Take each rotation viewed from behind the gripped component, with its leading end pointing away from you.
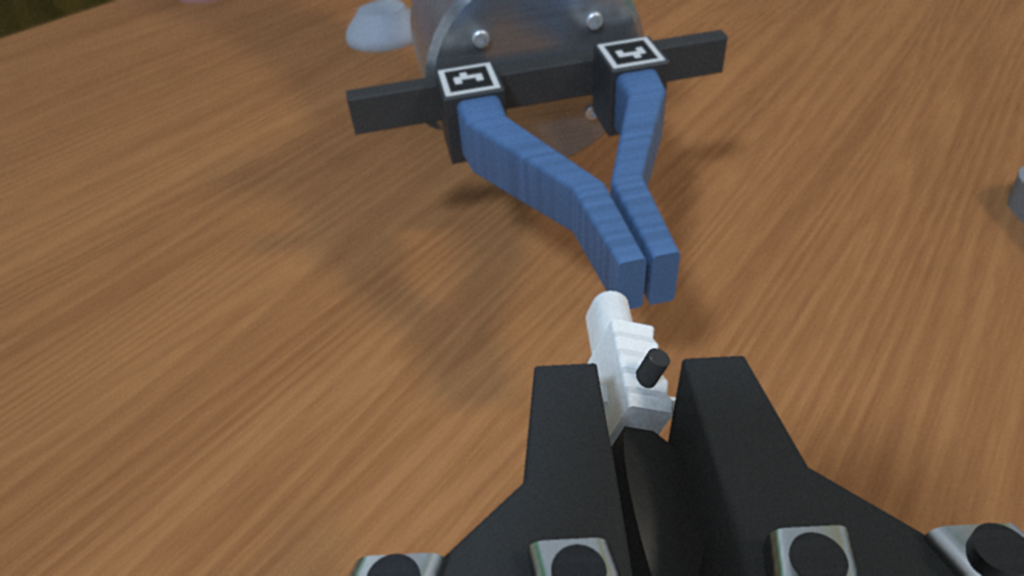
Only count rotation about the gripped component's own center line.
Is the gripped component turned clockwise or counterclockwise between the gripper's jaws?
Clockwise
